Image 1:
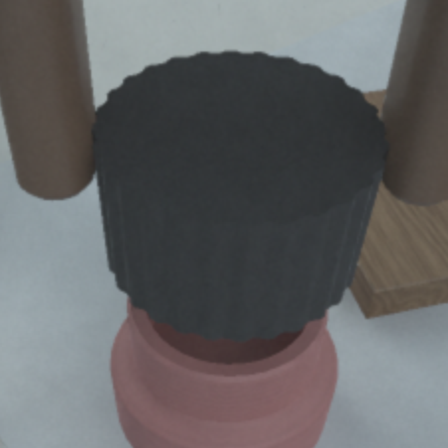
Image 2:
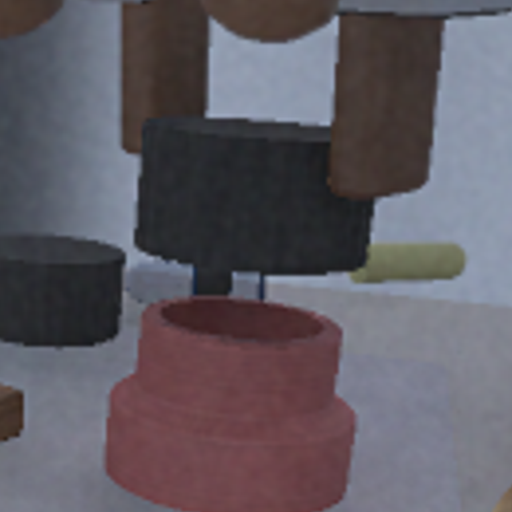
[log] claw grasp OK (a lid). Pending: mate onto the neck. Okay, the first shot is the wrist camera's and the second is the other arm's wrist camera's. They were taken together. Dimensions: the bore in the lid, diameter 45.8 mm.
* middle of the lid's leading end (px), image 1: (231, 247)
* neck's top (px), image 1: (227, 299)
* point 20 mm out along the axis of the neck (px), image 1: (232, 226)
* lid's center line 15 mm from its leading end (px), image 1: (236, 183)
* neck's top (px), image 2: (241, 318)
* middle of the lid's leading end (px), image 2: (248, 252)
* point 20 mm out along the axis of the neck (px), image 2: (252, 228)
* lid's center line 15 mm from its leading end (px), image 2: (256, 181)
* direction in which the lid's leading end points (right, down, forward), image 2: [-0.06, 0.94, 0.33]
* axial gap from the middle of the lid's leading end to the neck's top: 14.8 mm
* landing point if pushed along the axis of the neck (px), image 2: (241, 318)
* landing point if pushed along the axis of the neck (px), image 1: (228, 299)
